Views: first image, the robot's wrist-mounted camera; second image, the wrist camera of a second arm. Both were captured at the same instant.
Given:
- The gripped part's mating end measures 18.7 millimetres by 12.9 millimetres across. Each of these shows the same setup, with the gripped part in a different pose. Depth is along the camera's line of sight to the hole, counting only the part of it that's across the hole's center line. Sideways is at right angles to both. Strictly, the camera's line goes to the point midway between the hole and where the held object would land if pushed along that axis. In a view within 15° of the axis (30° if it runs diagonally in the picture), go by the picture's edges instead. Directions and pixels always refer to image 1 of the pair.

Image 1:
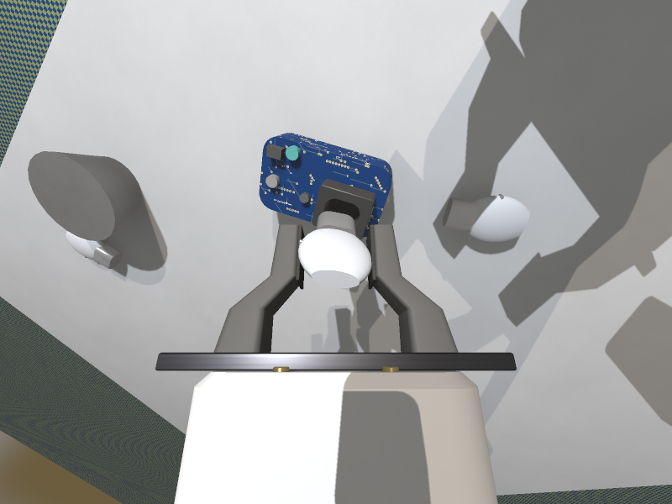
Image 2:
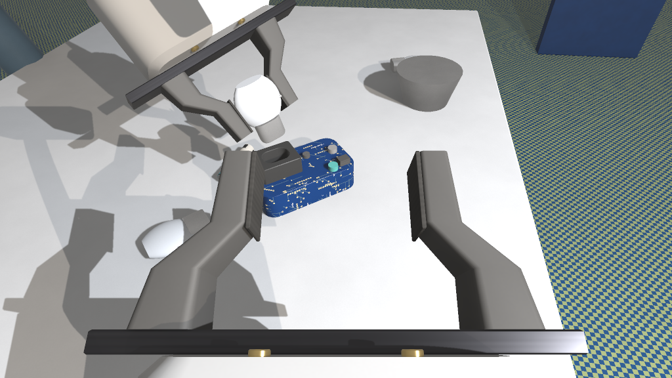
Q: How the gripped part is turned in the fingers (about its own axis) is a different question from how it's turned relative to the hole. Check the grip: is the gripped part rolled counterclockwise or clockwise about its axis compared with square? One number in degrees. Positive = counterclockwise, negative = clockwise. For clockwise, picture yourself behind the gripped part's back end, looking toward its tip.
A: -12

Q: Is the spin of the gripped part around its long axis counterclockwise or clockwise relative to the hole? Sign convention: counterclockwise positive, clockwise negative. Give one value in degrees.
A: 1
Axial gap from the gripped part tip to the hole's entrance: 20 mm

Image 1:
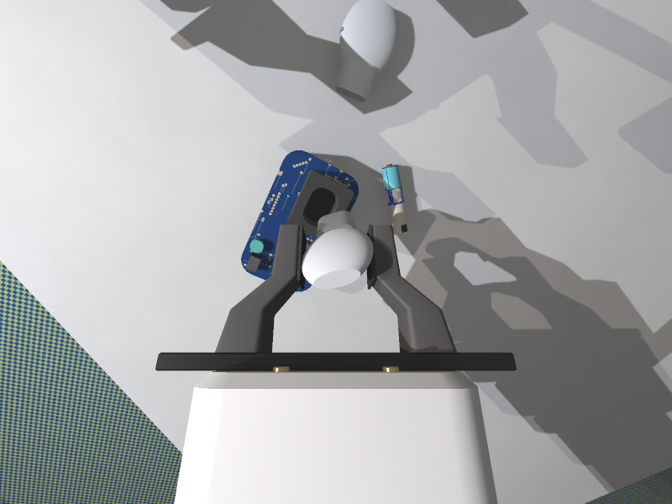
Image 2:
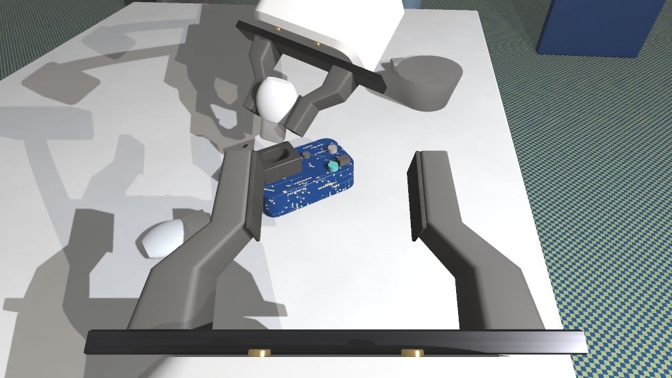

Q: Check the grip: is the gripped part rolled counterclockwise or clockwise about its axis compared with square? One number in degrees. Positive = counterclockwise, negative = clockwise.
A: 18

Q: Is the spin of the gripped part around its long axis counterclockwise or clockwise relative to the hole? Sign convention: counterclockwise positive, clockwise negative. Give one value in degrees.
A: -44
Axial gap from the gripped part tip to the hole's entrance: 9 mm

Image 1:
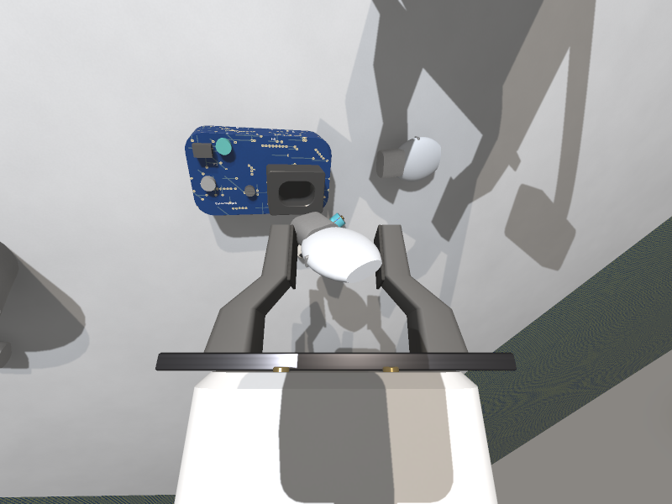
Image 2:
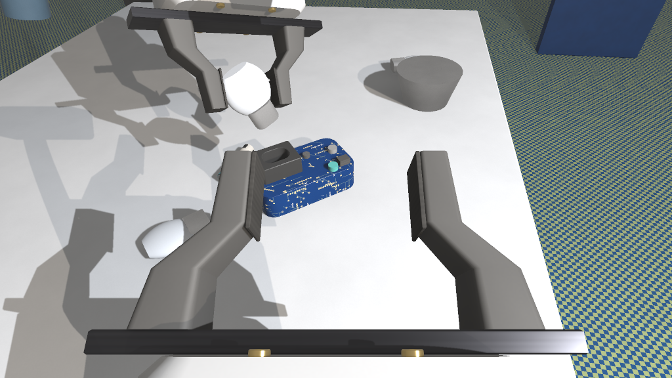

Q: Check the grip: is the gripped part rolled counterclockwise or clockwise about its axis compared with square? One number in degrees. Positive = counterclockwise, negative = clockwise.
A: -1

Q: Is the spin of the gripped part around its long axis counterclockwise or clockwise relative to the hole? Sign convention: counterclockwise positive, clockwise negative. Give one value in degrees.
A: 5
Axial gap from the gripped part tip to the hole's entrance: 28 mm
